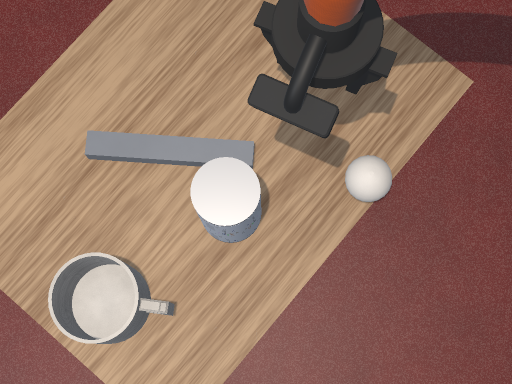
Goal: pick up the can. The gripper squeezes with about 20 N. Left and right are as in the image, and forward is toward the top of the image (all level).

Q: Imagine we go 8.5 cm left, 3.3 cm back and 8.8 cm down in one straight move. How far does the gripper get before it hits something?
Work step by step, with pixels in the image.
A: Path of the gripper's tip: (318, 74) to (226, 137)
Height above the table: 19.1 cm to 10.3 cm
Nothing is in the way.
Answer: All the way
